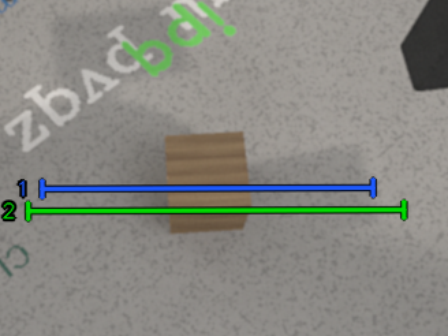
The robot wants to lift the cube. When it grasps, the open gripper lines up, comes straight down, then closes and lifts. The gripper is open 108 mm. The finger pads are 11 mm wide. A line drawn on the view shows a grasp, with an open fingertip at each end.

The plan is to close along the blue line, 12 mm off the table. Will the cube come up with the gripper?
Yes.
